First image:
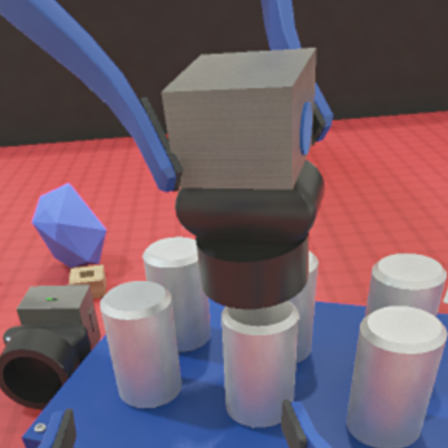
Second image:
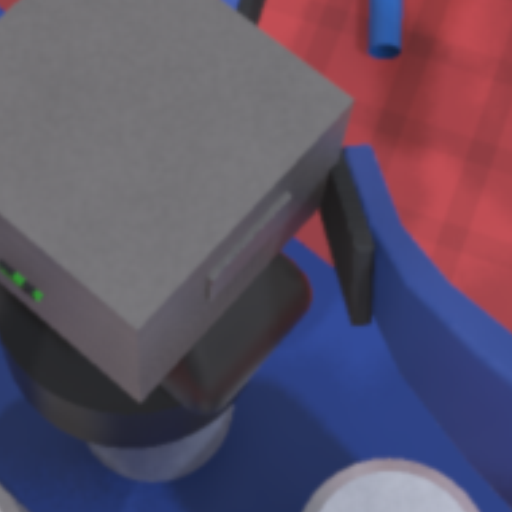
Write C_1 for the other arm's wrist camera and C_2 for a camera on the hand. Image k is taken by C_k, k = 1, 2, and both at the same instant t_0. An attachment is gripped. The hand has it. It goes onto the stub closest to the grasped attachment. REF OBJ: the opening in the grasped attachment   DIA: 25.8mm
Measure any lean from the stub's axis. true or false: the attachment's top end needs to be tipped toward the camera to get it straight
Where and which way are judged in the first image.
false
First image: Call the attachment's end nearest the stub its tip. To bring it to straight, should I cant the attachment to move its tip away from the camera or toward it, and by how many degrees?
Tip toward the camera, 4.8°
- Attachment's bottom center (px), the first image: [254, 278]
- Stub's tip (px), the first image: [259, 308]
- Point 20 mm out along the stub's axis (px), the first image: [260, 251]
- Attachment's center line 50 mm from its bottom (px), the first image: [243, 105]
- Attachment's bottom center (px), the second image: [132, 319]
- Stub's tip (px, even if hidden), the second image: [129, 333]
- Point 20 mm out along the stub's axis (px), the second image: [113, 289]
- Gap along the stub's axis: 10.6 mm
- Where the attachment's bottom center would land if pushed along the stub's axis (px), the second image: [140, 342]
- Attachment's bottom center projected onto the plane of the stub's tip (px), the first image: [254, 308]
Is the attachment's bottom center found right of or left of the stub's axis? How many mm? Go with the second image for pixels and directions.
Right, 1.0 mm
